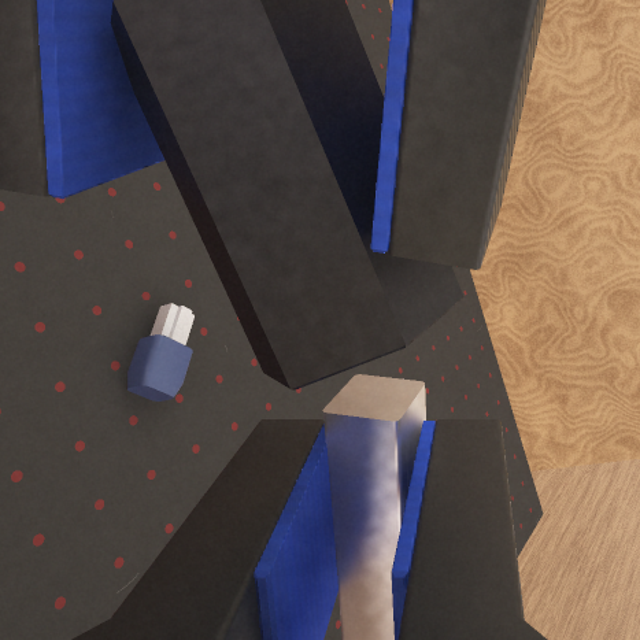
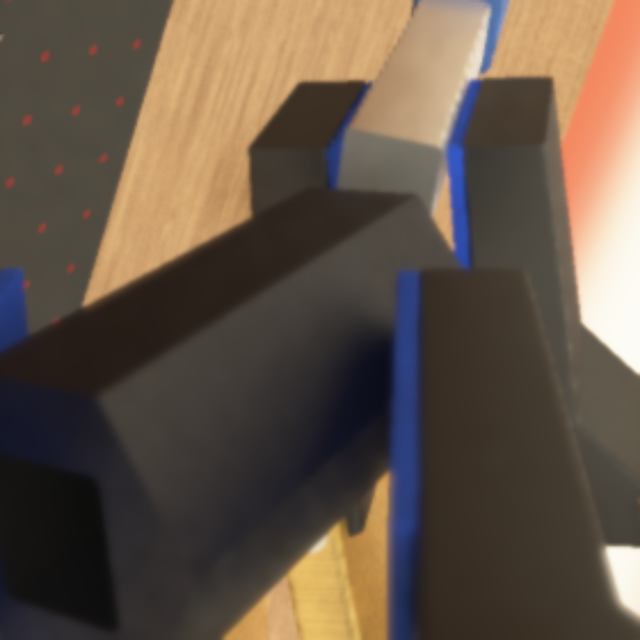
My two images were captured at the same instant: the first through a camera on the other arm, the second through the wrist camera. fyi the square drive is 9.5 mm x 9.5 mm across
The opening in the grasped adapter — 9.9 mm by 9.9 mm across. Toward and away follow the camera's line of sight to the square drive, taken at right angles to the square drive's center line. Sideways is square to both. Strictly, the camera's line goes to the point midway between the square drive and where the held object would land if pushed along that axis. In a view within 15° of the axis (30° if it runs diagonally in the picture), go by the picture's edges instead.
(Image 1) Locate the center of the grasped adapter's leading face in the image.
(364, 337)

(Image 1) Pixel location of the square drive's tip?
(375, 396)

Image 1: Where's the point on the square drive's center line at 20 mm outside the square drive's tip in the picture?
(366, 236)

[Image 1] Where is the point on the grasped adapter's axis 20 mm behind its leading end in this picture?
(289, 162)

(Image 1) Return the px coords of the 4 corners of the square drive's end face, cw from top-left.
(355, 373), (426, 381), (398, 422), (320, 412)

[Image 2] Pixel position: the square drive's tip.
(386, 182)

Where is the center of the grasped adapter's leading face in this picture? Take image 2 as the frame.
(376, 298)

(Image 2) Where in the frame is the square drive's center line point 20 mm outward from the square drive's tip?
(341, 288)

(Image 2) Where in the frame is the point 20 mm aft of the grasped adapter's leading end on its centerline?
(232, 405)

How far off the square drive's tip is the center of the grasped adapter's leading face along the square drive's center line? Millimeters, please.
11 mm

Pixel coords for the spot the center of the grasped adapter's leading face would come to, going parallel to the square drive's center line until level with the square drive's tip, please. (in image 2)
(396, 242)

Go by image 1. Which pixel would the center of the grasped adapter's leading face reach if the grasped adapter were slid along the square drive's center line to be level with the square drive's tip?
(370, 424)

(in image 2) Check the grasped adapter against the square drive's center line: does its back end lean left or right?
Left

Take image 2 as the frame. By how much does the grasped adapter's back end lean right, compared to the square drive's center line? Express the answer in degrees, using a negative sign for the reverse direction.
-21

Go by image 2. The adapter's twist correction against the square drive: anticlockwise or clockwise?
The twist correction is clockwise.

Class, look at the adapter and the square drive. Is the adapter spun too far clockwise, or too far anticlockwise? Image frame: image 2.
anticlockwise

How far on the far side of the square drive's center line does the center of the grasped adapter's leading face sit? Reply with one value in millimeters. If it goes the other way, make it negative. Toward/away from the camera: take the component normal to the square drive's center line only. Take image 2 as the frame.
6

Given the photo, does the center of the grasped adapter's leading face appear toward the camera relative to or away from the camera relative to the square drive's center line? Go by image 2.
Away

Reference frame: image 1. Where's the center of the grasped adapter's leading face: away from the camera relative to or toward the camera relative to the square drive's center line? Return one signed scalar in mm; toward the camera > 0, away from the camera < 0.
6
